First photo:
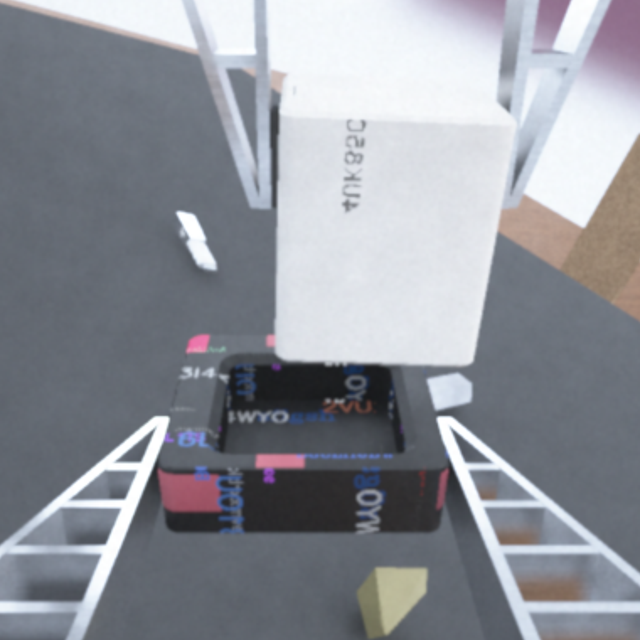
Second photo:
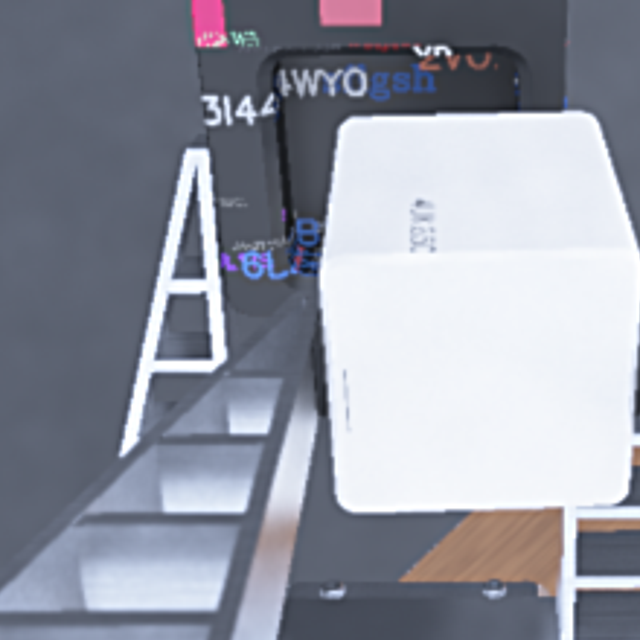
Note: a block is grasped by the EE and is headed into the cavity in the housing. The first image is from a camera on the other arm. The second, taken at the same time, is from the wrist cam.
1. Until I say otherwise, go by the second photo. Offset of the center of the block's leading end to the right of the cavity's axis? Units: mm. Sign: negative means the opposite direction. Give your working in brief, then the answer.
Leading end at (470, 229), cavity at (398, 175)
Gap along the axis ≈ 18.0 mm
Pushed straight in, it lands at (470, 178)
Its miss has a component of 72.2 px right
Scale that way ≈ 6.36 px/mm
Offset = 72.2 / 6.36 = 11.4 mm
=> 11.4
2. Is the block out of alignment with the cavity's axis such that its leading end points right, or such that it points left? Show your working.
Leading end at (470, 229)
30 mm back along its center line: (478, 336)
If it were straight, that would be at (469, 336)
The difference has a component of 8.9 px right
At about 7.96 px/mm, that's 8.9 / 7.96 = 1.1 mm
Its rear end leans asin(1.1 / 30) = 2° that way, so its leading end points left
=> left
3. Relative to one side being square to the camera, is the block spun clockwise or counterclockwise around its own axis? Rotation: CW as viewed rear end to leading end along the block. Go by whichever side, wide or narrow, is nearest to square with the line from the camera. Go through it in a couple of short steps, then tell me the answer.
Across its leading end, its midline runs from (350, 232) to (588, 227)
Square to the camera, that would run from (351, 239) to (588, 220)
So it's rolled about 3° clockwise
=> clockwise
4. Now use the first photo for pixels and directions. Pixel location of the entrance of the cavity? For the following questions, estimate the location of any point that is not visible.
(310, 398)
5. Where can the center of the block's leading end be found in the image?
(367, 322)
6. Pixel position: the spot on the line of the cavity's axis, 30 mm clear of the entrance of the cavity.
(311, 263)
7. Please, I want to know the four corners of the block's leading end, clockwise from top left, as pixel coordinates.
(283, 285), (440, 291), (469, 367), (279, 360)
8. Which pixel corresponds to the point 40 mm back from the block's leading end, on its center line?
(387, 108)
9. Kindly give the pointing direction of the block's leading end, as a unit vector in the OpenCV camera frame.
[-0.04, 0.83, 0.56]
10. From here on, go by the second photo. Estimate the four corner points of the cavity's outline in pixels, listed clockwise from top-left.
(267, 60), (519, 58), (517, 280), (287, 282)
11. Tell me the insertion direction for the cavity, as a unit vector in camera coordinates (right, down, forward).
[0.01, -0.51, 0.86]
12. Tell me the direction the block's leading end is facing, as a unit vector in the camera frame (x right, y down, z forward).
[-0.03, -0.51, 0.86]
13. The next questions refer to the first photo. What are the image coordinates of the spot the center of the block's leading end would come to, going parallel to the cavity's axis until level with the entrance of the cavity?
(363, 399)
